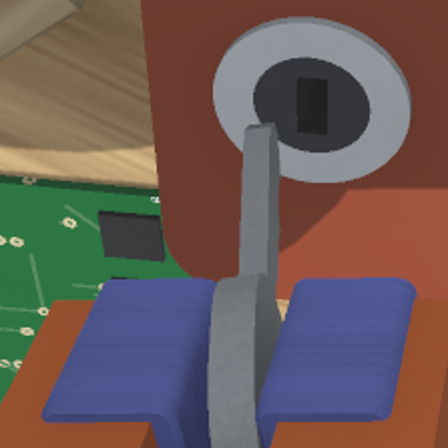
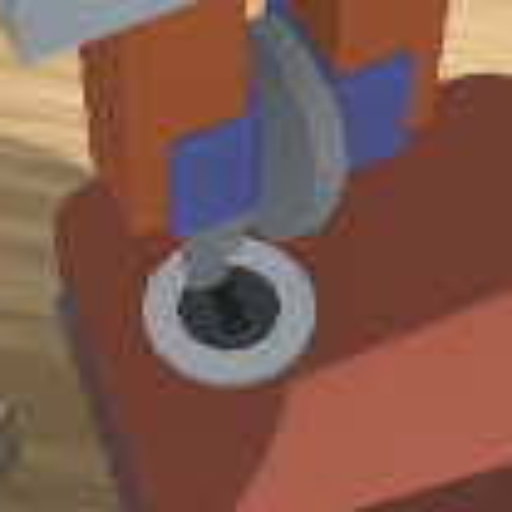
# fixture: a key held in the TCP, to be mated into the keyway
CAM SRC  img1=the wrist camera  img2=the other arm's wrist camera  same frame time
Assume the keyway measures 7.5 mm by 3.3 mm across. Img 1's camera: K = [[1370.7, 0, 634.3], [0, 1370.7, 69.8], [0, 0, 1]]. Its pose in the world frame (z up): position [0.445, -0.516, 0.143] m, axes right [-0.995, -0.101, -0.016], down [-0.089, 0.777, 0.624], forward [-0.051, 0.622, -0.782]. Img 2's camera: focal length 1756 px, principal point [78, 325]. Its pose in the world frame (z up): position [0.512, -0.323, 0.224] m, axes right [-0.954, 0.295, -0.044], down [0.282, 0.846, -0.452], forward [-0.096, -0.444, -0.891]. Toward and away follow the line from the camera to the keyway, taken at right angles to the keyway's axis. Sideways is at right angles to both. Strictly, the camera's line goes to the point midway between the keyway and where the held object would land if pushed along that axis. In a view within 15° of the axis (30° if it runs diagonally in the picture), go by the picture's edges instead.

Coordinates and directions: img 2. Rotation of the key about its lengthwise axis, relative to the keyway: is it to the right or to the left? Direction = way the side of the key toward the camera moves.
Right
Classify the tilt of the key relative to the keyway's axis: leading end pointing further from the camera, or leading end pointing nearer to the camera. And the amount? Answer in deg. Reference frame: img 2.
Further, 5°
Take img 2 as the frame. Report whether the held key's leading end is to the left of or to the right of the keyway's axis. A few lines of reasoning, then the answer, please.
Leading end at [197, 279], keyway at [228, 307]
Gap along the axis ≈ 6.5 mm
Pushed straight in, it lands at [197, 308]
Its miss has a component of 31.0 px to the left
Scale that way ≈ 8.04 px/mm
Offset = 31.0 / 8.04 = 3.9 mm
Final answer: Left
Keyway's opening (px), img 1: [311, 106]
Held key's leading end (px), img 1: [263, 130]
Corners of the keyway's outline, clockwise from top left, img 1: [295, 76], [327, 79], [327, 135], [297, 132]
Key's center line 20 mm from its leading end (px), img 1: [259, 281]
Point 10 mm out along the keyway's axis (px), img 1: [292, 162]
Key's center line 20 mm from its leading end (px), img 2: [238, 197]
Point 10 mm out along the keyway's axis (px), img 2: [229, 262]
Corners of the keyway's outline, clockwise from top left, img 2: [206, 286], [231, 279], [251, 327], [225, 335]
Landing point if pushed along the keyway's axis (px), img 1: [277, 94]
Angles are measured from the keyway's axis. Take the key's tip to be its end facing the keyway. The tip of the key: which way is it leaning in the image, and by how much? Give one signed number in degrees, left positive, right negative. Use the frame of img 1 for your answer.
14°
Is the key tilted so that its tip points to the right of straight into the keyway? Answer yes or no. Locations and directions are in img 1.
no
